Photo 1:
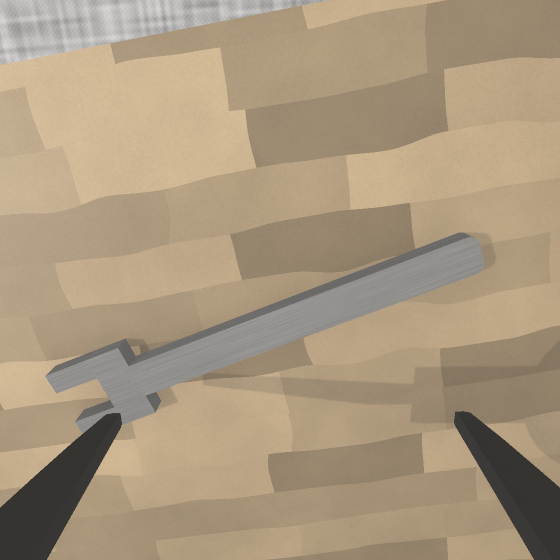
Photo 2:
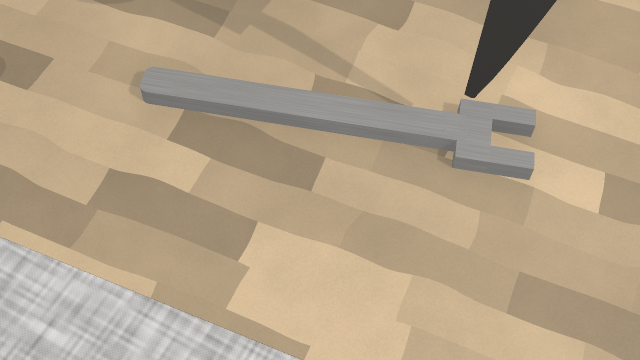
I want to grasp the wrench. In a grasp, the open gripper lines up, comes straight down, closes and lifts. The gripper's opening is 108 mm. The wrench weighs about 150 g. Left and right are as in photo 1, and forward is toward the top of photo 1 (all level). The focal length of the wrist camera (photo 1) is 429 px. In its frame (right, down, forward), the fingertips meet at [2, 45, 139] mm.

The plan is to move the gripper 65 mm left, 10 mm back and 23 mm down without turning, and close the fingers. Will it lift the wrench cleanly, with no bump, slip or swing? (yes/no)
yes

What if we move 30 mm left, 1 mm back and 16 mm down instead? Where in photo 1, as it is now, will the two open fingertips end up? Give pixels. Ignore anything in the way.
[54, 392] and [353, 391]

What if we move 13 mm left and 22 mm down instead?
[108, 382] and [397, 380]
